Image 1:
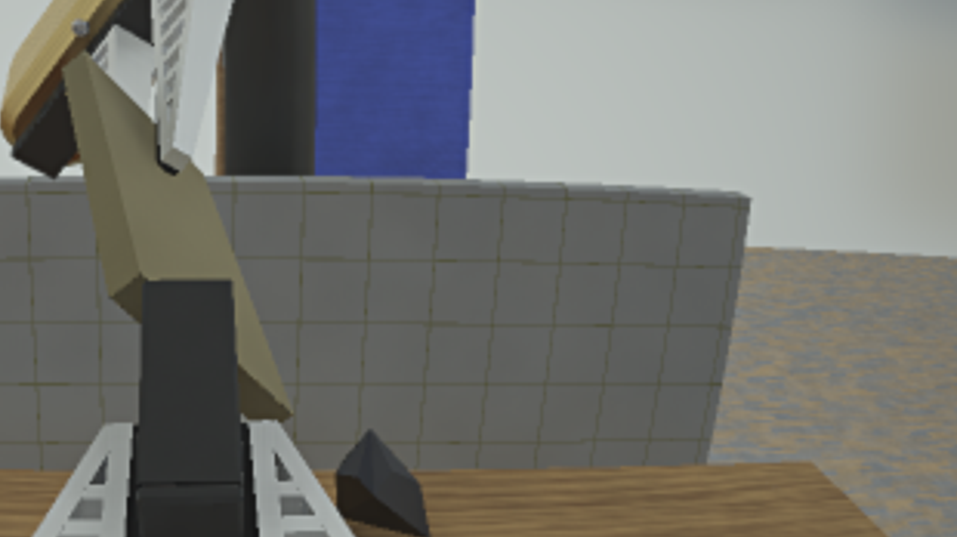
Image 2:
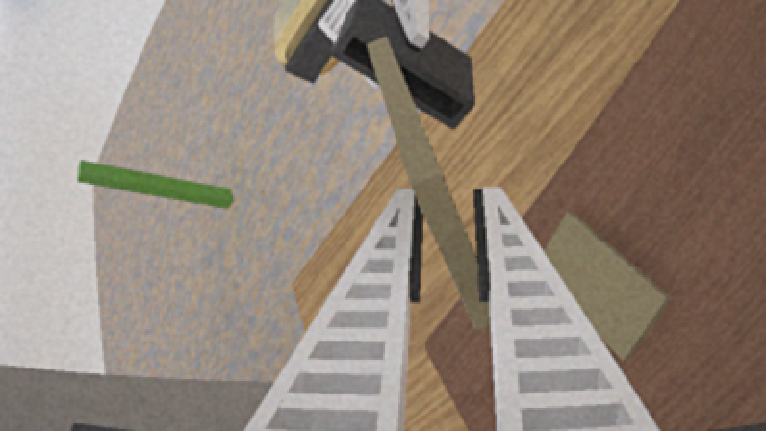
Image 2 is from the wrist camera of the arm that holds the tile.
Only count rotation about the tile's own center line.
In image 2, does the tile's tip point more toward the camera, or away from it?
away
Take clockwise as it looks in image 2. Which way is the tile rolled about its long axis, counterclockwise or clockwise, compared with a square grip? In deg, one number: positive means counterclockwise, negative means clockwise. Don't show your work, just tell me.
18
